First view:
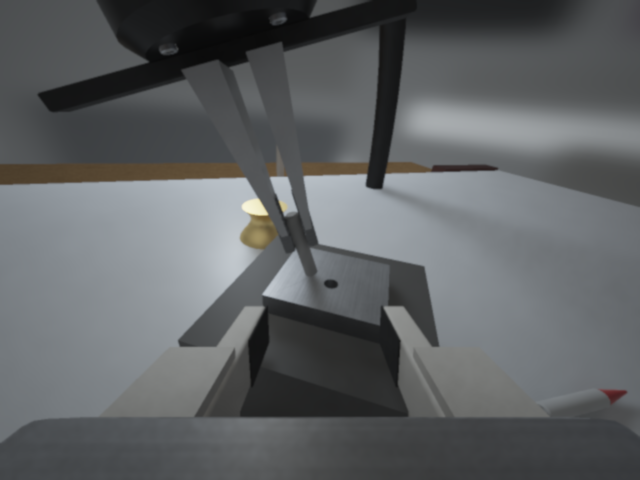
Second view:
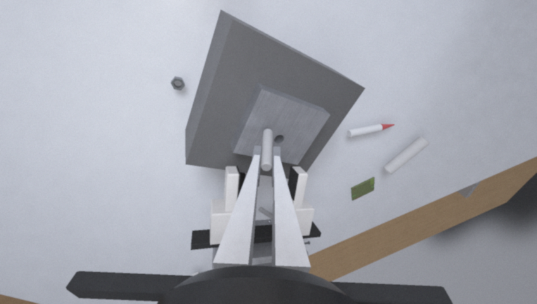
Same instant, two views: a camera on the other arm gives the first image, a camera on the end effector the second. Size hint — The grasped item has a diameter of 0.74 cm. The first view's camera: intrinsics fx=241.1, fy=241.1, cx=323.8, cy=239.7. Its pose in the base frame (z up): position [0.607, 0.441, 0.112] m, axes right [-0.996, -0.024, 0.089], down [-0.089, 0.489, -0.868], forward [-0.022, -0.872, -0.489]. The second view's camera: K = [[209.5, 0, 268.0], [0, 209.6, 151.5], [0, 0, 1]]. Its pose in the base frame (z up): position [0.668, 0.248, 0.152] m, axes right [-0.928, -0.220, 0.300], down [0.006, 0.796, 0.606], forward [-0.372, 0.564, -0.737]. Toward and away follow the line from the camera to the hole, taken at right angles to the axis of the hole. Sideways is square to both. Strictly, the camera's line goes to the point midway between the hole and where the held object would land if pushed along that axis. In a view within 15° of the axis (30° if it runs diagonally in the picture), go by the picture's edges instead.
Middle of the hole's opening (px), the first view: [331, 283]
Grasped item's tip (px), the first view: [311, 273]
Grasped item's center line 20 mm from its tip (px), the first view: [302, 245]
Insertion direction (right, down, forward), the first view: [-0.09, 0.87, 0.49]
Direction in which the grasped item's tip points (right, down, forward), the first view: [0.23, 0.83, 0.51]
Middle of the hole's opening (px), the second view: [279, 139]
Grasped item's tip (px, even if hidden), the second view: [268, 132]
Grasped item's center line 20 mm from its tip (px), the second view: [267, 148]
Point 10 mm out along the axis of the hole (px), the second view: [283, 146]
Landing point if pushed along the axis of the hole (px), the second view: [267, 131]
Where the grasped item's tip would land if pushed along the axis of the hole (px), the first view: [311, 274]
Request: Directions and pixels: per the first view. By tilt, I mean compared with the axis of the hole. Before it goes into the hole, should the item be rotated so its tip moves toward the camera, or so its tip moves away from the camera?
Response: It should be rotated so its tip moves toward the camera.
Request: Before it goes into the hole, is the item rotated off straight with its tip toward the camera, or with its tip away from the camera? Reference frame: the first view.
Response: It's rotated with its tip away from the camera.
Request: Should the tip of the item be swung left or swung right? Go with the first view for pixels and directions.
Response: It should be swung left.
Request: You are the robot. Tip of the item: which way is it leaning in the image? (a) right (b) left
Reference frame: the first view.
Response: a
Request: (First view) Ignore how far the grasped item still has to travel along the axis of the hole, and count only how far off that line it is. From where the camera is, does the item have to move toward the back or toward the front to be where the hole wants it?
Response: front
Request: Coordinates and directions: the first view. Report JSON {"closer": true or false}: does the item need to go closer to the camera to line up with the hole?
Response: {"closer": true}
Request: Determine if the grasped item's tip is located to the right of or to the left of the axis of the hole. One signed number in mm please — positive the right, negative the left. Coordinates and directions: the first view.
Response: -11.8
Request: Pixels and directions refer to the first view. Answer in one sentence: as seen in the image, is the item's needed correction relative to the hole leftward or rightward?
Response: Its needed correction is rightward.
